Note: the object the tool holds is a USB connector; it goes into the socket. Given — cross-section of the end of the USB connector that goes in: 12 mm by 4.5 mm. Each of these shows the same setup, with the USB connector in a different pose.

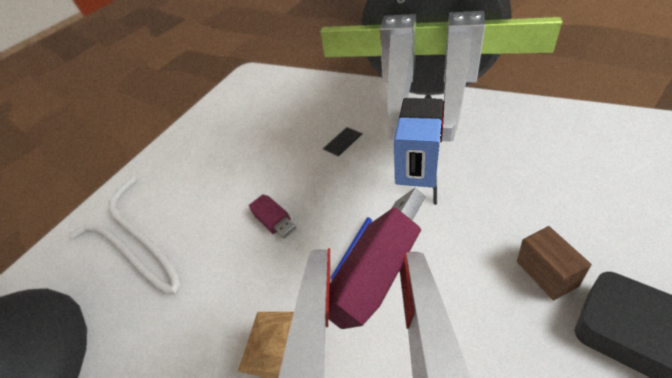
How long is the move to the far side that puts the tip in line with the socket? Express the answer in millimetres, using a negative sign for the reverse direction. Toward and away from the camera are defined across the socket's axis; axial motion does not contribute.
+8
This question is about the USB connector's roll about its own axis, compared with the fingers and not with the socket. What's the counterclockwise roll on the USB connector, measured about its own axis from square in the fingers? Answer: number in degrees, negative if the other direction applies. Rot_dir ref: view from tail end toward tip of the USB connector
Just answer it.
-24
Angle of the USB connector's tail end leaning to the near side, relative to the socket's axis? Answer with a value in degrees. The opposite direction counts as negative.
-2
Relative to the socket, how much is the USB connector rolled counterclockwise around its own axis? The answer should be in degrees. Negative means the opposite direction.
-35
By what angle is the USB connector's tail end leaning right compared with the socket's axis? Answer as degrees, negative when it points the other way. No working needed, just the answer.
-17
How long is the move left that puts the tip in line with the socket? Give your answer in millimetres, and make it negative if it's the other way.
0
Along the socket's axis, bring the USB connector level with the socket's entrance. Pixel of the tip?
[418, 148]
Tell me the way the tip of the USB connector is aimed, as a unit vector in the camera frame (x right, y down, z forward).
[0.52, -0.67, 0.53]

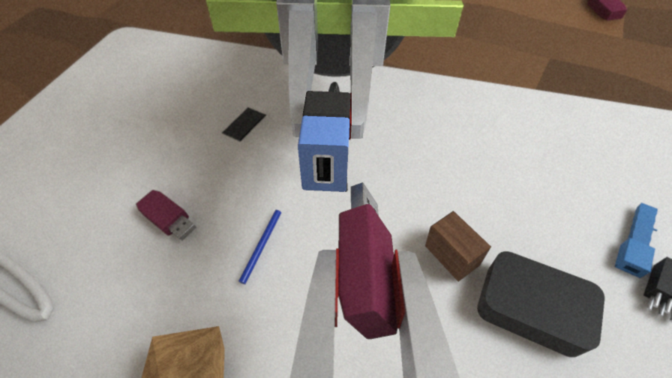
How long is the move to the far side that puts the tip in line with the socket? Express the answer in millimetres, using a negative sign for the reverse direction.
-3
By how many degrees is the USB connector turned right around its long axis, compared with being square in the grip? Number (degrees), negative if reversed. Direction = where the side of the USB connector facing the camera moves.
-29
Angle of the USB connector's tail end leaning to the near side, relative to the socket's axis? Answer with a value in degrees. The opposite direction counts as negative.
+6
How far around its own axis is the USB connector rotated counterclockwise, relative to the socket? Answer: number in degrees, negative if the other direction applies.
+29
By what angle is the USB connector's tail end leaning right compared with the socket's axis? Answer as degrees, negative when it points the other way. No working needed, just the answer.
+2
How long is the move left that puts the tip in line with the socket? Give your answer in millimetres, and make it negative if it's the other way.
+14
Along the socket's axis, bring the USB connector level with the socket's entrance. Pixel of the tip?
[364, 177]
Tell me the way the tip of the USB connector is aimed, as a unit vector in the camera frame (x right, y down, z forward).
[0.02, -0.72, 0.70]

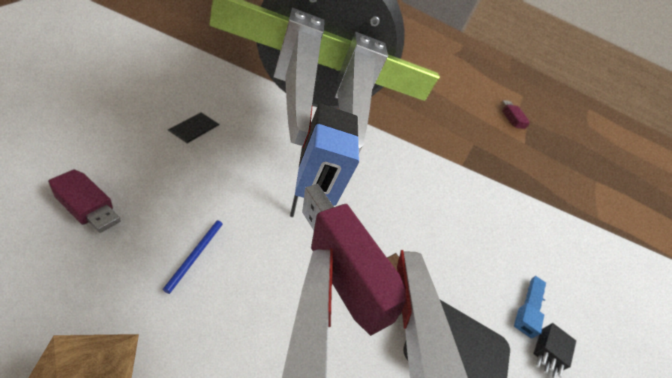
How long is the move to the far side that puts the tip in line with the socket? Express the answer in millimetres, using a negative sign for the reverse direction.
+1
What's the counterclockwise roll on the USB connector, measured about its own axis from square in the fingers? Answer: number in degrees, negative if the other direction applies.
-9
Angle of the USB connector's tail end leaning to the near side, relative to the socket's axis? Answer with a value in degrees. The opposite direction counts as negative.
-4
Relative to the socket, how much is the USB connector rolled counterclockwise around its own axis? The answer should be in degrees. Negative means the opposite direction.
+12
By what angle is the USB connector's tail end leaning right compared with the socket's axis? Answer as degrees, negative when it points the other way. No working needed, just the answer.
+32
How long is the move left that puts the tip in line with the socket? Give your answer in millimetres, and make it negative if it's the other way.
-5
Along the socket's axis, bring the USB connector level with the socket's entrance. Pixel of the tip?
[312, 174]
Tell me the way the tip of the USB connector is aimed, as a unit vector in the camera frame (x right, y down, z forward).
[-0.50, -0.68, 0.54]

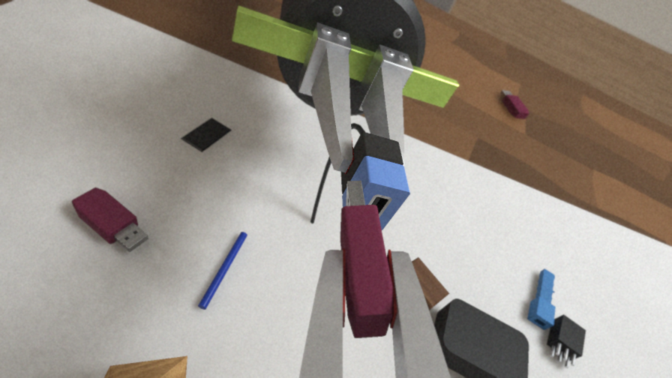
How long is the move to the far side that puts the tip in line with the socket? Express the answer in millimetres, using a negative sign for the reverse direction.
+12
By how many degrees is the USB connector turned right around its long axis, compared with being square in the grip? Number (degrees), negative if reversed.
0
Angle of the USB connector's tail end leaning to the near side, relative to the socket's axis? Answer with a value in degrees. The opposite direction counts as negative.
-2
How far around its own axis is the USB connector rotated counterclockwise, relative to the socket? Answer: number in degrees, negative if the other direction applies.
+20
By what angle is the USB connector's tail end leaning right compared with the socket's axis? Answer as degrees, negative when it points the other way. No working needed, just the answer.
+3
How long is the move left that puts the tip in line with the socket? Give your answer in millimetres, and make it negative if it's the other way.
-7
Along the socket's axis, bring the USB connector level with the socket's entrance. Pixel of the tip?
[352, 186]
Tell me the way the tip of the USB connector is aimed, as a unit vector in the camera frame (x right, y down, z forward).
[-0.07, -0.74, 0.66]
